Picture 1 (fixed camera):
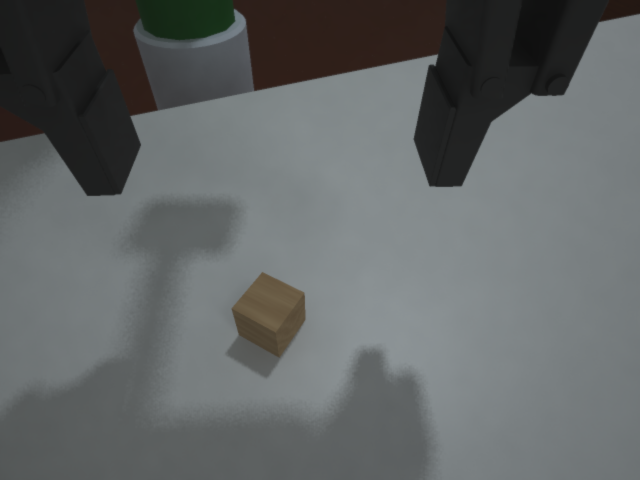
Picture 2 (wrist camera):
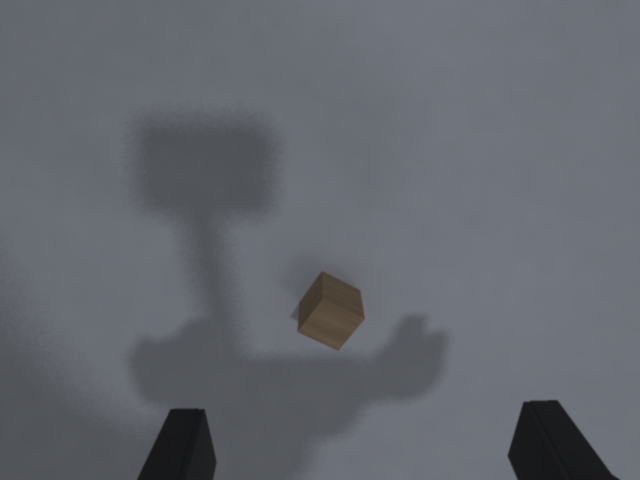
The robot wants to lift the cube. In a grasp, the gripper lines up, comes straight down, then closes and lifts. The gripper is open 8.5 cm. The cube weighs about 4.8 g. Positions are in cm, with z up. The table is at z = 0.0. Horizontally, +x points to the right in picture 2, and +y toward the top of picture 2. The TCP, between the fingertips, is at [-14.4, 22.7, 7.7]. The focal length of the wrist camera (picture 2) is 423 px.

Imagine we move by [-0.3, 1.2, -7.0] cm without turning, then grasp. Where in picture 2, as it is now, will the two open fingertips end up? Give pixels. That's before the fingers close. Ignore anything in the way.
[237, 266] and [444, 260]

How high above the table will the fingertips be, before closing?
0.7 cm

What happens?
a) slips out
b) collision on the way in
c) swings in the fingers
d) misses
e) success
a

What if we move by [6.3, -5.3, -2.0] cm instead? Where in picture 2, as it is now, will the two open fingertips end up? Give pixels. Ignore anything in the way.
[404, 479] and [626, 474]

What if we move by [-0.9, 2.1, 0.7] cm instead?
[157, 405] and [509, 397]

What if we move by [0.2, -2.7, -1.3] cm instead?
[235, 453] and [485, 448]
